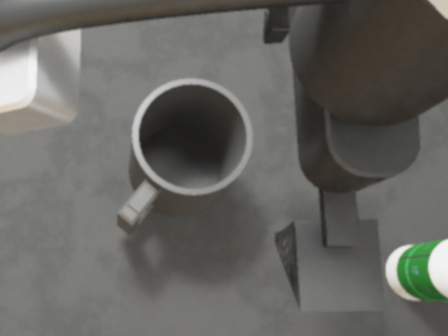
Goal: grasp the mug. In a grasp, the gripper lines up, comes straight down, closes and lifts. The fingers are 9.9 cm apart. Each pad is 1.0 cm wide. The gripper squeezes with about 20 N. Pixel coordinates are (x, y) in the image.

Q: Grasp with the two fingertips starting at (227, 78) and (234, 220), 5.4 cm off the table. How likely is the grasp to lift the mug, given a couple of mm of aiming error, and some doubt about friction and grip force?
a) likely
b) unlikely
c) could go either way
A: c
